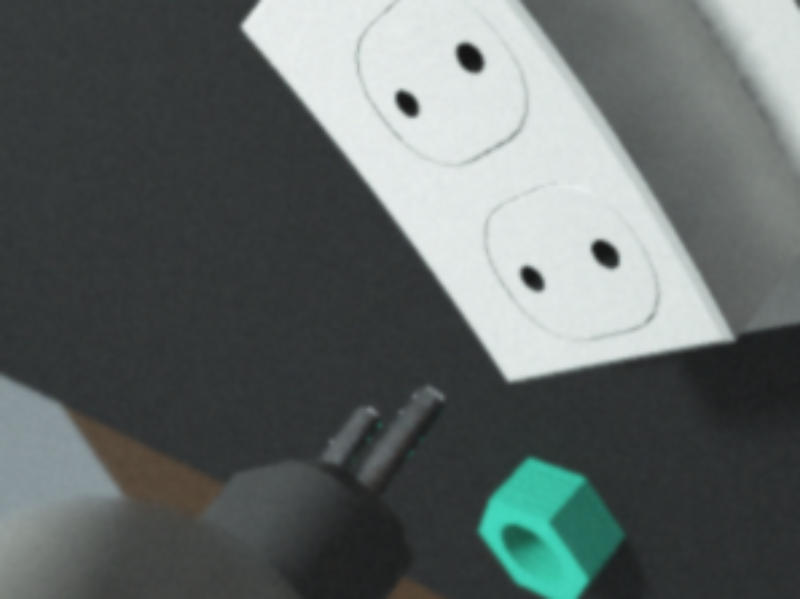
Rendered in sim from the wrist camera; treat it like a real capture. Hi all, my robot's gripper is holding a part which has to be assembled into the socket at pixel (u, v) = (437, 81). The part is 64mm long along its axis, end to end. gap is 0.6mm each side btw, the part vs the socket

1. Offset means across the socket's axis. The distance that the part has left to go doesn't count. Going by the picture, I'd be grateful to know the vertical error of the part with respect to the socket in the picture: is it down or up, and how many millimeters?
Down, 34.3 mm

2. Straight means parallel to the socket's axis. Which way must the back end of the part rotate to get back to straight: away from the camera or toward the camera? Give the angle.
Toward the camera, 2°

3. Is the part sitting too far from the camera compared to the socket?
Yes

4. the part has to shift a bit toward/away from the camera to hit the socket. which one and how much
toward, 3.2 mm

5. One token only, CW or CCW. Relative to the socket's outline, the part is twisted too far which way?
CCW

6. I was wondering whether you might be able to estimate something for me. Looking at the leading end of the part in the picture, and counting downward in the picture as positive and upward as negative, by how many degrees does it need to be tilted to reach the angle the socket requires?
+9°

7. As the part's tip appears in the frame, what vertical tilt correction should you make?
Tip tilted down
